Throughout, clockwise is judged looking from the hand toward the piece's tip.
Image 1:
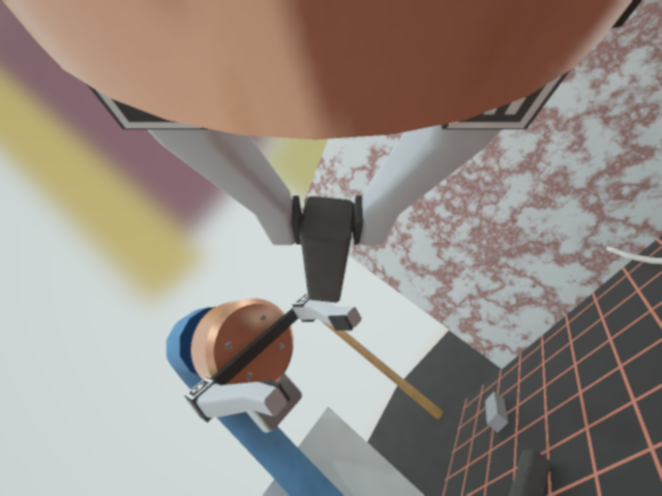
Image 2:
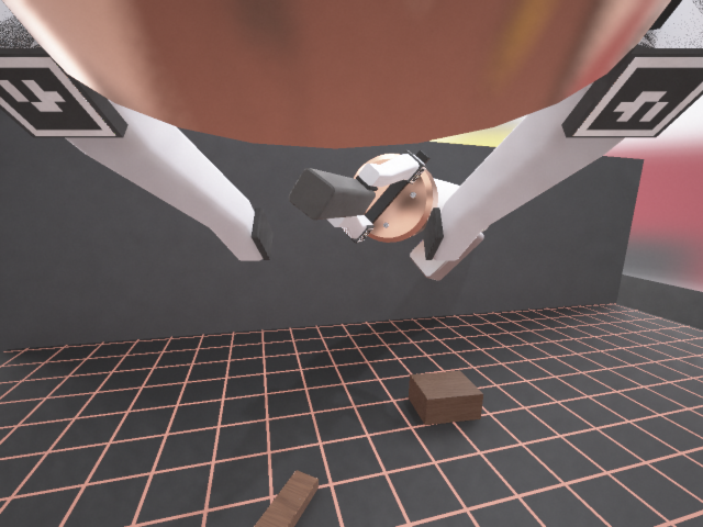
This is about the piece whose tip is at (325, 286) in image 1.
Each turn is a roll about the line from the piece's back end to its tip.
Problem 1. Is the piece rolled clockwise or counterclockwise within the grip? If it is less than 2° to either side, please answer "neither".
Clockwise
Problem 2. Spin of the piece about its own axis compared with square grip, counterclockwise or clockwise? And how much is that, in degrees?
6.2° clockwise
